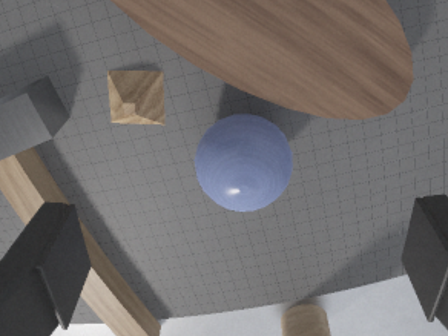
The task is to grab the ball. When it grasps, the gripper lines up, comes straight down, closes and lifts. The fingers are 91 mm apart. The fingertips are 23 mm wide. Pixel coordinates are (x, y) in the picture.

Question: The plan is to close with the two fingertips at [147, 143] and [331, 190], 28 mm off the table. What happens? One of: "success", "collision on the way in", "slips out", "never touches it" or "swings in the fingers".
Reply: success
